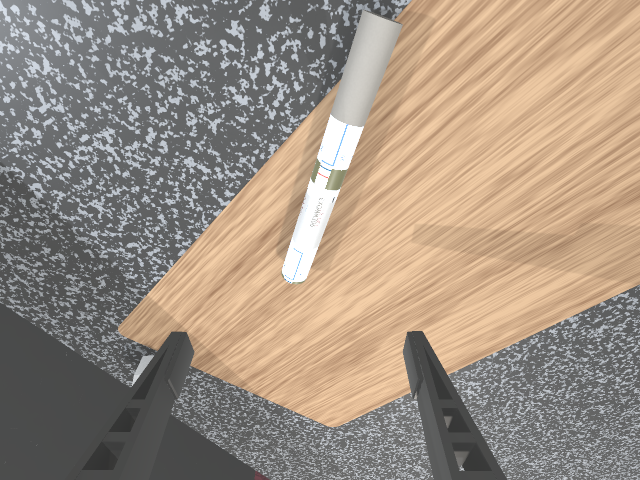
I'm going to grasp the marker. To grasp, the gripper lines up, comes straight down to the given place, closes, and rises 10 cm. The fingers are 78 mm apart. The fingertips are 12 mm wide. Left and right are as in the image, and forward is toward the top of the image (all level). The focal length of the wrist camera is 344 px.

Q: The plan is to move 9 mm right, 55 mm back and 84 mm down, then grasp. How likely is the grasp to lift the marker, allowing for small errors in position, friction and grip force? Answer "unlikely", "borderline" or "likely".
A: unlikely

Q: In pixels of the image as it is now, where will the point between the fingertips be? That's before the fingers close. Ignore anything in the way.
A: [321, 284]
